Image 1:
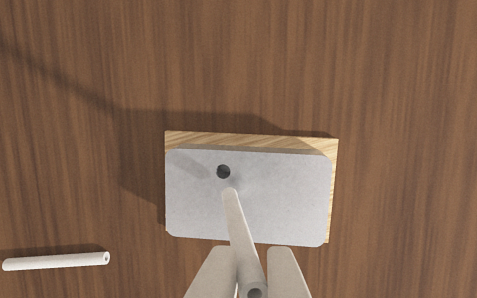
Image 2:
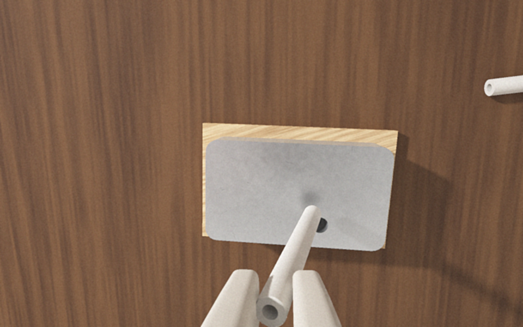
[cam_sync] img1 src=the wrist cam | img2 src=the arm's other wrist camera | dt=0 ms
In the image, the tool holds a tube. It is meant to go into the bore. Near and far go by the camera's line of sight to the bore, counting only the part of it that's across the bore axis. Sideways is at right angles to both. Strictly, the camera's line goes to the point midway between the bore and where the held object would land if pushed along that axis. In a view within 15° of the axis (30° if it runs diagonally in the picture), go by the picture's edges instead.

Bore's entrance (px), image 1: (222, 171)
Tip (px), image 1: (229, 194)
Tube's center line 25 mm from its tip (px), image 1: (234, 214)
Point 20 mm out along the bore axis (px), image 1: (217, 182)
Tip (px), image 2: (312, 213)
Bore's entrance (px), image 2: (319, 225)
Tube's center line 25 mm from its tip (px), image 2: (304, 233)
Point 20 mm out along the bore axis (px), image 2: (324, 242)
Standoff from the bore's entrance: 10 mm
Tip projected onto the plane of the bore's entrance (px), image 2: (311, 206)
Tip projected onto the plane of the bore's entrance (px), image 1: (231, 188)

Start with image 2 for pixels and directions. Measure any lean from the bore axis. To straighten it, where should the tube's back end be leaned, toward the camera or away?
It should be leaned away from the camera.

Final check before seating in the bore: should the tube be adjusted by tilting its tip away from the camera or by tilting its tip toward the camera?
It should be adjusted by tilting its tip 4° toward the camera.

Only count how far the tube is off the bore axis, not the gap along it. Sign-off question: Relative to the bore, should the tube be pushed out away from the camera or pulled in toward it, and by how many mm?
Out away from the camera, 10 mm

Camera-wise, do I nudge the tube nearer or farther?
farther

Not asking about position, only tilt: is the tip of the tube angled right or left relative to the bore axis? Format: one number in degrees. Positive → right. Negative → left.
11

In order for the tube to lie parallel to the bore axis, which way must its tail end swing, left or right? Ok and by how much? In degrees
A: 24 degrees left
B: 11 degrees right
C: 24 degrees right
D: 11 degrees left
B

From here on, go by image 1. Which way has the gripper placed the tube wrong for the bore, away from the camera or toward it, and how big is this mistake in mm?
Away from the camera, 7 mm.

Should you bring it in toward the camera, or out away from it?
In toward the camera
